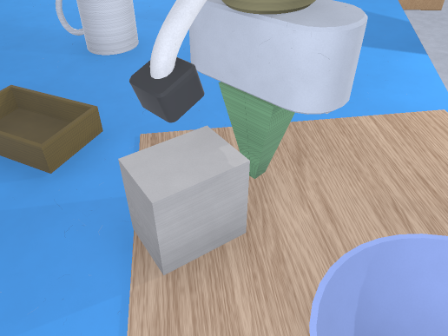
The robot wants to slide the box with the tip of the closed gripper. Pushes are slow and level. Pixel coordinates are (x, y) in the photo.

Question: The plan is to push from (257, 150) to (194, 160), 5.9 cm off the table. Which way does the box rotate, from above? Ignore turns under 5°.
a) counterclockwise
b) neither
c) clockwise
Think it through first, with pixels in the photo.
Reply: In the photo, it goes mostly left.
The center of mass is at (186, 198). Projected to the push's height, it's at (184, 178).
The push's line passes above the center of mass.
Pushing left, above the center of mass, turns it counterclockwise.
Answer: a
